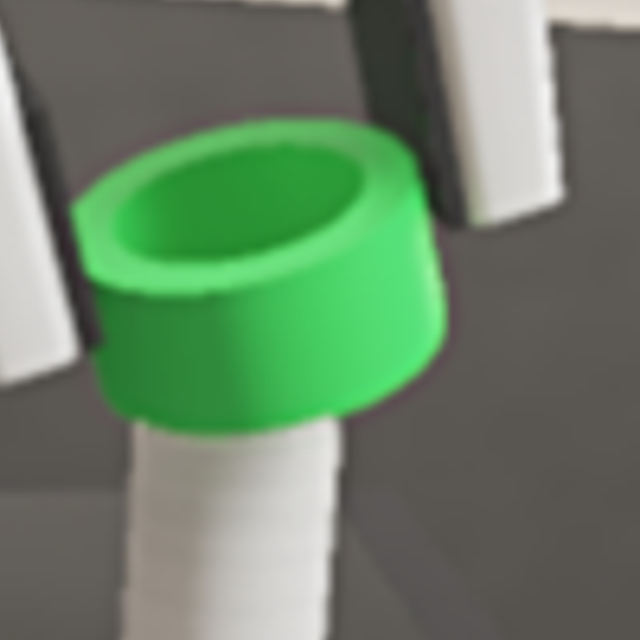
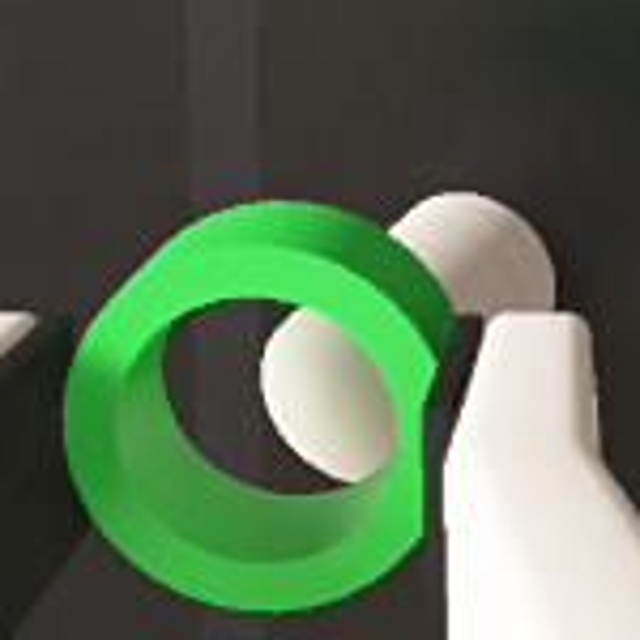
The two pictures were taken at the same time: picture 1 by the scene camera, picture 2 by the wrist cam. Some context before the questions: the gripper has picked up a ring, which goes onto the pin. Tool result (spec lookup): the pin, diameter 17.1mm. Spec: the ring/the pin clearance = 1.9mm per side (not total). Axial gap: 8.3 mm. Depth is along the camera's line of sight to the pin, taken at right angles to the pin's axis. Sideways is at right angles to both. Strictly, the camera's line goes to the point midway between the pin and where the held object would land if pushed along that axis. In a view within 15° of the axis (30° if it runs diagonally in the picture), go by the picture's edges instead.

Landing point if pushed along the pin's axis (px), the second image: [339, 329]

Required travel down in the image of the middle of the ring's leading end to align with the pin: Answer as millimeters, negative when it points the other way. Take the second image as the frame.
4.8

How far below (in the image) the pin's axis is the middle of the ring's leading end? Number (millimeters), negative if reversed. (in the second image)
-4.8
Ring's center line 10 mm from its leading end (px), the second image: [267, 415]

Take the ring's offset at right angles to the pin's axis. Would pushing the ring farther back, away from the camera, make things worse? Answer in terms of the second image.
No

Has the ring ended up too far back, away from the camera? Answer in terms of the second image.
No
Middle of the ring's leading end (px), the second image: [292, 373]
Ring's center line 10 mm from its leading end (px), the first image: [246, 242]
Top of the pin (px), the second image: [351, 397]

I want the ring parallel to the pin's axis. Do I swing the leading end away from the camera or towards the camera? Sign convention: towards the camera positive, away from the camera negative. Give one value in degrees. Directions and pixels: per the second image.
19

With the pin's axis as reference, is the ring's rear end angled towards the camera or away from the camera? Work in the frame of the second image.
Towards
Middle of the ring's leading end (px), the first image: [269, 348]
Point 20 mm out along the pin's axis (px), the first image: [251, 193]
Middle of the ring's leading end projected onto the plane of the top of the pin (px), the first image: [263, 444]
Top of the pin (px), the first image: [236, 422]

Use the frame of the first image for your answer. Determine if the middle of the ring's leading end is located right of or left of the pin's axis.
Right
